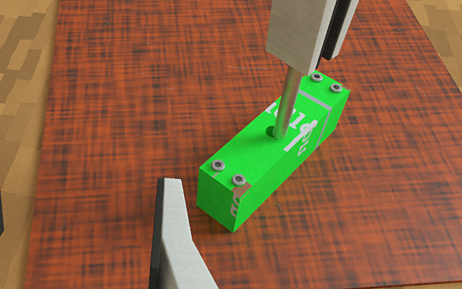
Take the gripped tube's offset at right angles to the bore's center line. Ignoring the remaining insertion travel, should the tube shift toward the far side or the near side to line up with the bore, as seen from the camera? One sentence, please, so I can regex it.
It should shift toward the far side.
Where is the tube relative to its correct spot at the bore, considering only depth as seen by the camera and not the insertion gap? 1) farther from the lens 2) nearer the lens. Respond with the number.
2
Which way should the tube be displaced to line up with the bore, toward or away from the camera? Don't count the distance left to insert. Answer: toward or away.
away
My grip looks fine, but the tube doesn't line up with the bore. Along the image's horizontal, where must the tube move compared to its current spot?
To the left of it.
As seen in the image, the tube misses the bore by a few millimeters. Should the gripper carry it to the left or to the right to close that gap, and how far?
To the left, 3.0 mm
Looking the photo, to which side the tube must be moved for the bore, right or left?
Left
